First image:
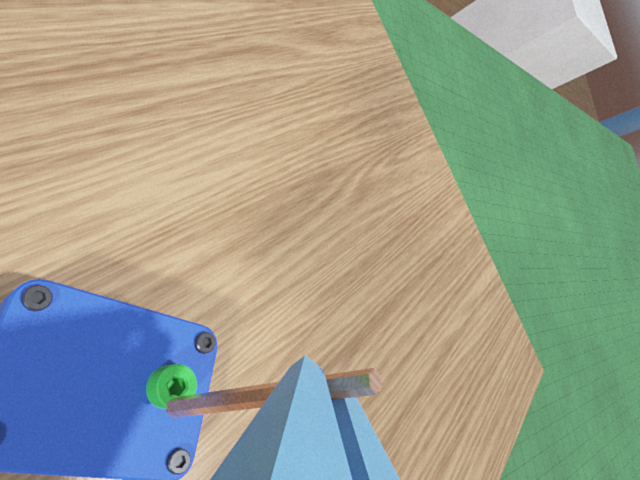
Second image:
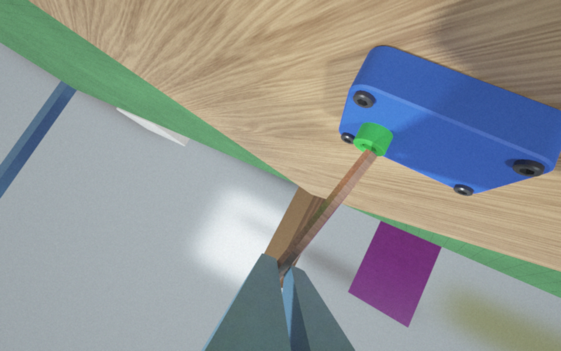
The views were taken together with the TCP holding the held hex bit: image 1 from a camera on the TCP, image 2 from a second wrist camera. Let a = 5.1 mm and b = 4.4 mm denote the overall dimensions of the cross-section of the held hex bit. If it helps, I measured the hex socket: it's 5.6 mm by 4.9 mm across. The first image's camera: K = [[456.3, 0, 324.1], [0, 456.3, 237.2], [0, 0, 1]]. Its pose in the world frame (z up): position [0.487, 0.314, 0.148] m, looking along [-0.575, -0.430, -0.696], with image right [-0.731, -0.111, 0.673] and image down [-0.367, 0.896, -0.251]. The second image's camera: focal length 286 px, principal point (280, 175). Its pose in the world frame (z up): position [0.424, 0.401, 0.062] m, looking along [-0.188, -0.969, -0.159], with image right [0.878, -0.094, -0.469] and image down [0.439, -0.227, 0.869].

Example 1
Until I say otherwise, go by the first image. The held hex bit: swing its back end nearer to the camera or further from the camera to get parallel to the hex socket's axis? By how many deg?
Nearer, 13°
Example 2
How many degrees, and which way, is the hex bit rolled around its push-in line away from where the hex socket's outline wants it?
22° clockwise.
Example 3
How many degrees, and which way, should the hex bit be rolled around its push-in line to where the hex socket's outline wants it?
22° counterclockwise.
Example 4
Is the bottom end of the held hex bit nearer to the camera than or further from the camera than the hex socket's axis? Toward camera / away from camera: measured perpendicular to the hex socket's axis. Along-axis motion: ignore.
Nearer
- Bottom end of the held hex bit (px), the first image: (172, 407)
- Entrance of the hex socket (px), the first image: (177, 386)
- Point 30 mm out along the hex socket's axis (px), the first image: (236, 383)
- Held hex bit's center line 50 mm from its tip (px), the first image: (326, 387)
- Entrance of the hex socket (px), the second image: (368, 148)
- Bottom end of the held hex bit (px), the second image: (372, 153)
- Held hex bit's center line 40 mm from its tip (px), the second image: (297, 246)
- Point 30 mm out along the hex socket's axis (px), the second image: (331, 223)
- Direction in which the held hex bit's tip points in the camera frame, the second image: [0.62, -0.78, 0.00]
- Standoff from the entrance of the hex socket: 3.2 mm
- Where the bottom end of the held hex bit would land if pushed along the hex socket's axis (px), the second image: (376, 144)
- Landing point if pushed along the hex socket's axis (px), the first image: (167, 407)
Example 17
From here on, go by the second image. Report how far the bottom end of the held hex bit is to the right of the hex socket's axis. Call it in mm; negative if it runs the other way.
1.8
